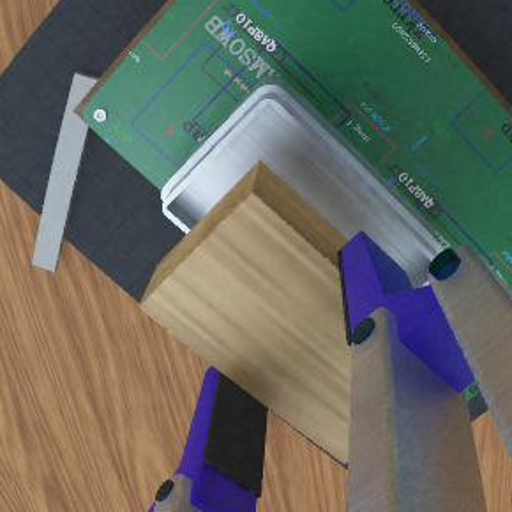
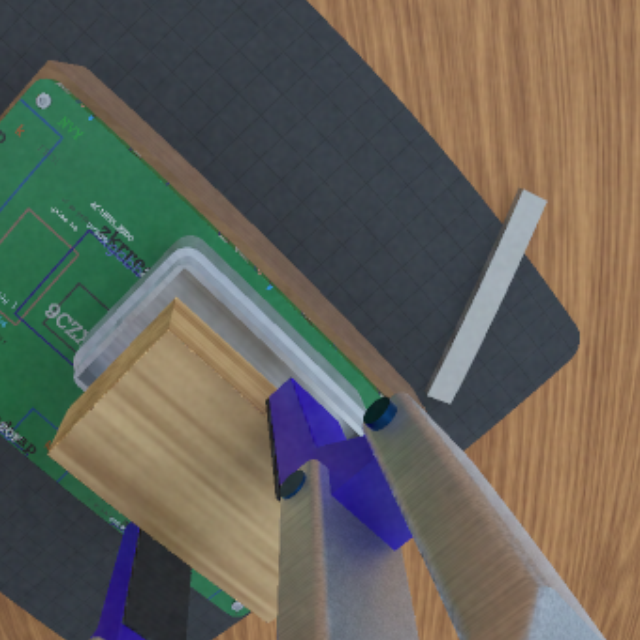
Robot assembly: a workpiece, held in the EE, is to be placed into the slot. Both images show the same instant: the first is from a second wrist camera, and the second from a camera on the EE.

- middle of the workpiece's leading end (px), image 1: (304, 297)
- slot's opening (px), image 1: (305, 239)
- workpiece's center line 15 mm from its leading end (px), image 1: (304, 332)
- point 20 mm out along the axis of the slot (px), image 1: (305, 274)
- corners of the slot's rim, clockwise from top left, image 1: (268, 102), (440, 270), (336, 356), (165, 208)
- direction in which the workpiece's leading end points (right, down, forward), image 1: [0.02, -0.39, 0.92]
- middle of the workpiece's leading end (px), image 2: (224, 445)
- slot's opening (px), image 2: (224, 410)
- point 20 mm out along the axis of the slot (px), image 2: (223, 449)
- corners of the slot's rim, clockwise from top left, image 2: (184, 267), (366, 441), (257, 530), (77, 377)
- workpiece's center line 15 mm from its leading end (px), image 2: (224, 481)
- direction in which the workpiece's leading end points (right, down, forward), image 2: [0.02, -0.38, 0.92]
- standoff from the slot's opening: 25 mm
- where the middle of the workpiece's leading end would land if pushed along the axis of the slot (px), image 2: (225, 397)
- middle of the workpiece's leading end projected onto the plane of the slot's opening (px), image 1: (304, 252)
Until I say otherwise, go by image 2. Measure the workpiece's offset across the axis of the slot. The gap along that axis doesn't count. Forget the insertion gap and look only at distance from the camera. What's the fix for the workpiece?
Move it away from the camera.
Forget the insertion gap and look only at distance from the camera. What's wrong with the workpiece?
Too close to the camera.
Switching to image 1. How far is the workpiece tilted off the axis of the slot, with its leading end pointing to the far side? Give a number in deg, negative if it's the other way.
-0.1
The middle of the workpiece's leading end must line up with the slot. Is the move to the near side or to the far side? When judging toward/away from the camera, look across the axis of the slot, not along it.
near side
